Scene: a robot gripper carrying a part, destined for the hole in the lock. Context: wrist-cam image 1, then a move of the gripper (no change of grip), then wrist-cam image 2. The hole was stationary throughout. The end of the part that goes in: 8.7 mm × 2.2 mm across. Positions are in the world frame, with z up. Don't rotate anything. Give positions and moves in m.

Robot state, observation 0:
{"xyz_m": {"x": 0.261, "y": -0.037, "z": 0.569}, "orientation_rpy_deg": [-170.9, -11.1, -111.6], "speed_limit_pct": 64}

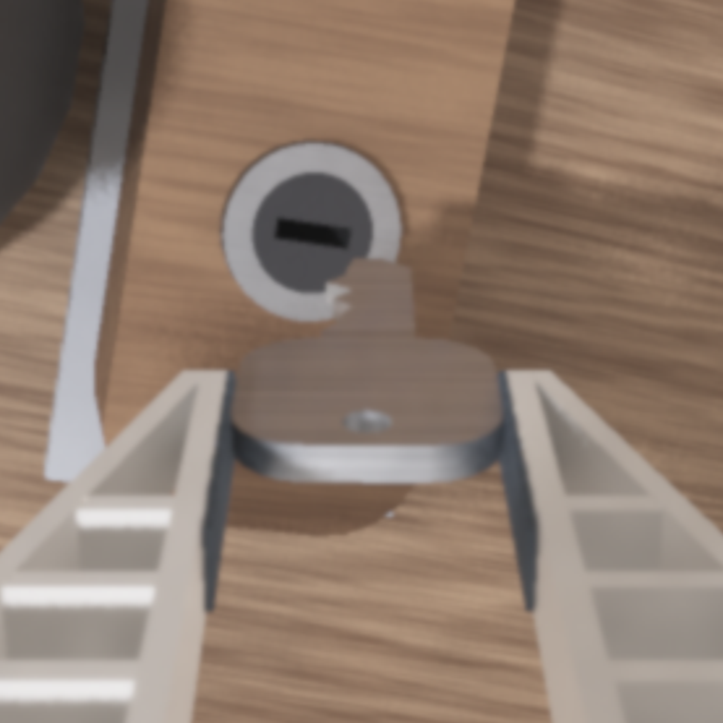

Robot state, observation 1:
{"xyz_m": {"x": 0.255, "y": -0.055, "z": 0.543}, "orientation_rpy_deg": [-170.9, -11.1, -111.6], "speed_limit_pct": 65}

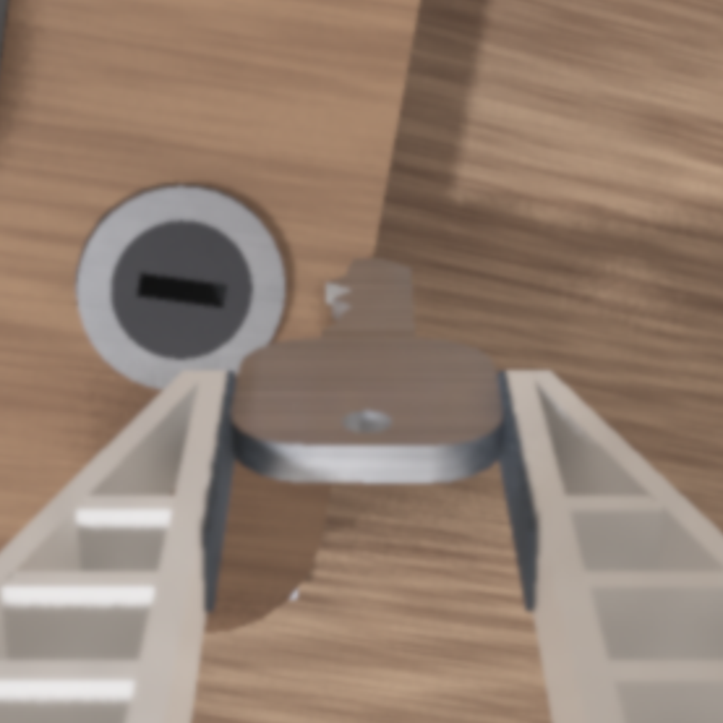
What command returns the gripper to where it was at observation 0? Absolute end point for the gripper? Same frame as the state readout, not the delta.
{"x": 0.261, "y": -0.037, "z": 0.569}
